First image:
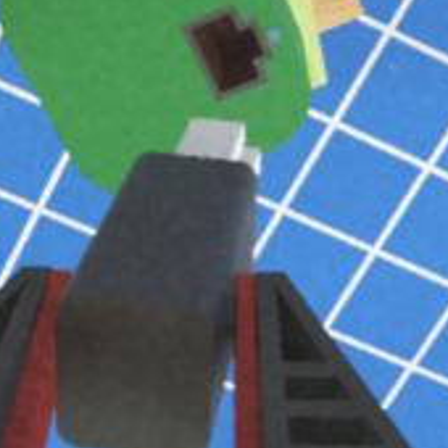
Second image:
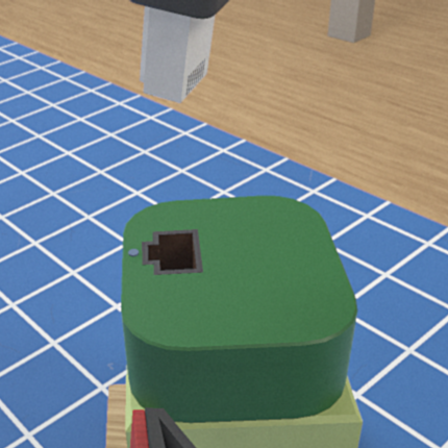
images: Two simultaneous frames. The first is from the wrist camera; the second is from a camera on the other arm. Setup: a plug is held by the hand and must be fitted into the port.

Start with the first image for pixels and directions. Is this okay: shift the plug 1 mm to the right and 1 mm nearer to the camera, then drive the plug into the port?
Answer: No. Swing the plug's rear end 9 degrees to the right, pivoting on its tip. Turn it 25 degrees anticlockwise, as seen from its rear end. Then make that move, and guide it straight in.
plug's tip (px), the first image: (216, 161)
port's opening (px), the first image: (225, 53)
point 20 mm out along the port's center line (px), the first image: (223, 107)
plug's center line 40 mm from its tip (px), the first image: (143, 352)
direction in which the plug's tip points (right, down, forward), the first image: [0.10, -0.32, 0.94]
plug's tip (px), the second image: (175, 84)
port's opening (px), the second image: (176, 251)
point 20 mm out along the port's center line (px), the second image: (173, 161)
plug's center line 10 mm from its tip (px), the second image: (181, 26)
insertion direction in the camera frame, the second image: [0.07, 0.80, 0.59]
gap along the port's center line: 34 mm
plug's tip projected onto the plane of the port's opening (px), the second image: (181, 249)
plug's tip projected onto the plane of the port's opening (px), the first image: (220, 58)
